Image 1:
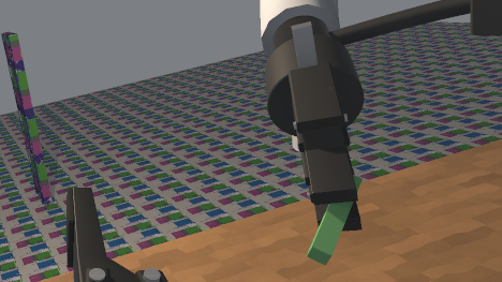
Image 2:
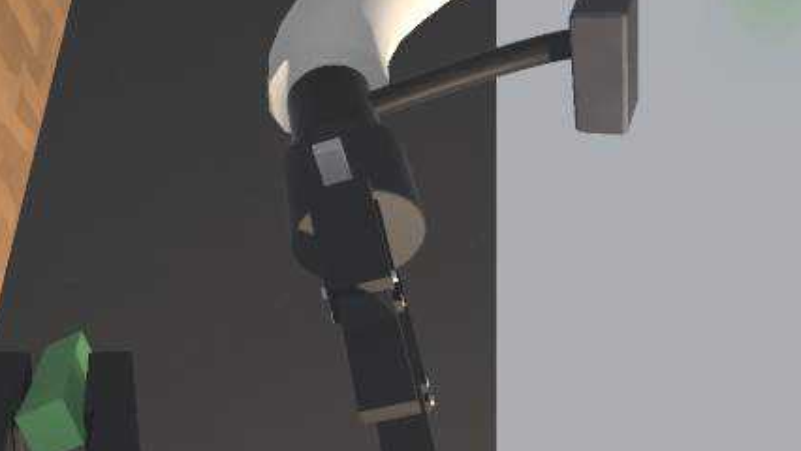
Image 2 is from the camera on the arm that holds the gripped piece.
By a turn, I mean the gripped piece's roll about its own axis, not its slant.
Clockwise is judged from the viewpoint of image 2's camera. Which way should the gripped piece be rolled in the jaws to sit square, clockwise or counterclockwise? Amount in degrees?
25° clockwise

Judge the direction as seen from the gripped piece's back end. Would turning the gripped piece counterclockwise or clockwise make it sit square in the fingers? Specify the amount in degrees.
25° clockwise

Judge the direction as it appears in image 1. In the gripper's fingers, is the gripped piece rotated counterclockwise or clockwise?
Clockwise
